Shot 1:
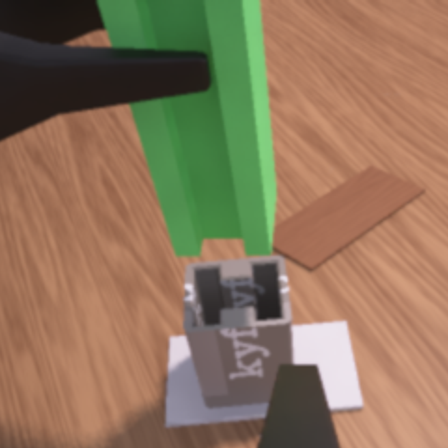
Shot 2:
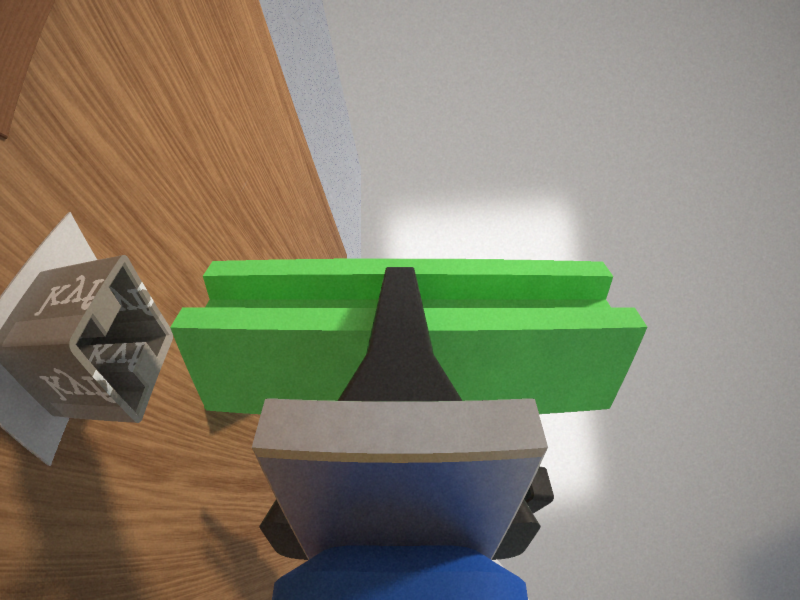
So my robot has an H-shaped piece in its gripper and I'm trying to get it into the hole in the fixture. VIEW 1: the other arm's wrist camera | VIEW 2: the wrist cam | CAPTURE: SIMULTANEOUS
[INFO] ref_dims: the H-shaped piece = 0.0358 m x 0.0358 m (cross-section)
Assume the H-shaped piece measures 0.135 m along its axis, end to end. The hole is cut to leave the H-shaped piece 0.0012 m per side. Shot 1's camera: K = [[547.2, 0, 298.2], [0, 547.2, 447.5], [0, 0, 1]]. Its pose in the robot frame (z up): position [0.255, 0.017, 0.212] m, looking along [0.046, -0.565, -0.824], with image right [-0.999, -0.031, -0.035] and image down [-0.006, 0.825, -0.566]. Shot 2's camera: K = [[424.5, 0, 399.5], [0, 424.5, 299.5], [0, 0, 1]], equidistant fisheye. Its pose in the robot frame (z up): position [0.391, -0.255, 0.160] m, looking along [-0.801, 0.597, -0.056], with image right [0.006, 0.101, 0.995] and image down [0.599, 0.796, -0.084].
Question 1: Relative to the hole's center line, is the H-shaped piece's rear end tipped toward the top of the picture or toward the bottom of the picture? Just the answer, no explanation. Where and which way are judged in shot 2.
down

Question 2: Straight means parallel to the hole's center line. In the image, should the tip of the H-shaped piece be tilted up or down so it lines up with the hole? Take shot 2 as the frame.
down

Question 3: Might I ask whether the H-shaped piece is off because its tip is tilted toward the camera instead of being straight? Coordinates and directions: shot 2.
Yes

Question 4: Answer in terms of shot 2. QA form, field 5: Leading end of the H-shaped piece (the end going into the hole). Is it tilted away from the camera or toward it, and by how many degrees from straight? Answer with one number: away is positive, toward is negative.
-3°

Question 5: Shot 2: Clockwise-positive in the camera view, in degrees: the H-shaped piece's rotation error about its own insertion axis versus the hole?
8°

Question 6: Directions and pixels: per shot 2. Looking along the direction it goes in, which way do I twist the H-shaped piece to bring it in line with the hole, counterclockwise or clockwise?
Twist it 8° counterclockwise.
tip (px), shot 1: [227, 223]
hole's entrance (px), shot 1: [236, 291]
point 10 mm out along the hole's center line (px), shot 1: [233, 272]
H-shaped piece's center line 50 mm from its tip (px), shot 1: [202, 86]
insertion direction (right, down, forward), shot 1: [0.03, 0.57, 0.82]
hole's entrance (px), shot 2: [128, 339]
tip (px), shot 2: [207, 334]
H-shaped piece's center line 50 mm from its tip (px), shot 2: [354, 337]
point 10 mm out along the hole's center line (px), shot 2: [149, 338]
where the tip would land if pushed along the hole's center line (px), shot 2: [131, 339]
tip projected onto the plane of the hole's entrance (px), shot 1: [238, 293]

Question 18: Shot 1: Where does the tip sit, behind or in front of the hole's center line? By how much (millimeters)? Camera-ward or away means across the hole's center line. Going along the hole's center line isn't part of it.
in front, 1.5 mm

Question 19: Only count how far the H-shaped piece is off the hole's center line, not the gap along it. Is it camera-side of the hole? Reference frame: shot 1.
Yes.
